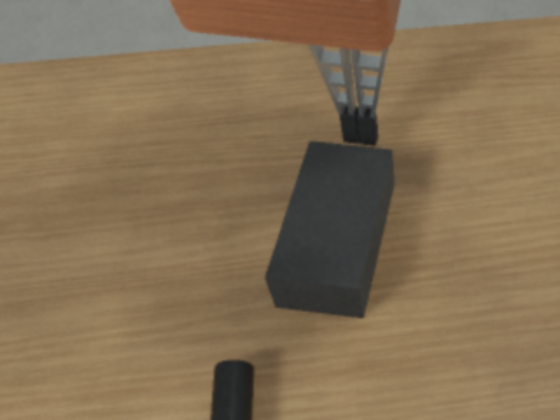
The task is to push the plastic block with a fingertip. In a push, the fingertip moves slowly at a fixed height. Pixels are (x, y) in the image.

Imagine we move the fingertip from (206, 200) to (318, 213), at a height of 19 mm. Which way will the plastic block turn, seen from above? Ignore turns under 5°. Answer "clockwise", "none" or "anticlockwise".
none
